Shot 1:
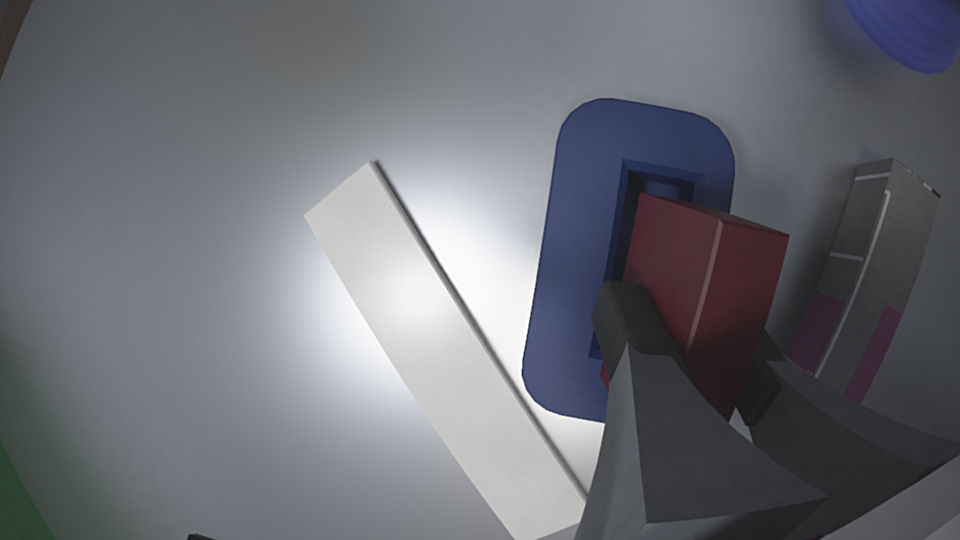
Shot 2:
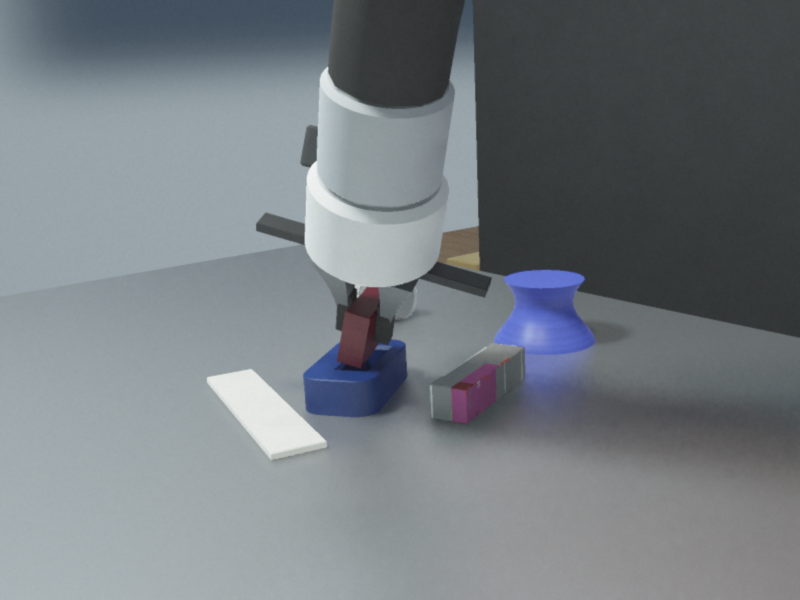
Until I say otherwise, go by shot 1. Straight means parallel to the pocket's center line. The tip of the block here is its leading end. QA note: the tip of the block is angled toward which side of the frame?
Left
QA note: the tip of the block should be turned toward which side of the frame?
Right
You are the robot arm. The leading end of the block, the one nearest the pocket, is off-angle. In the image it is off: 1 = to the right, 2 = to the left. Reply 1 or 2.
2
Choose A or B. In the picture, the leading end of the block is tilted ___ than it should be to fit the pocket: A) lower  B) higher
B
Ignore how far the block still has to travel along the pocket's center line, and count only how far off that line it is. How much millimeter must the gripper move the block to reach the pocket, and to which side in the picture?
0.7 mm to the right
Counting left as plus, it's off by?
0.7 mm
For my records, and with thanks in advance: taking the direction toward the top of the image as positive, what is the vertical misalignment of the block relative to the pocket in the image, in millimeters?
-4.7 mm
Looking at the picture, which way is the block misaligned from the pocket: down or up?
Down
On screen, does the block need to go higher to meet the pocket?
Yes
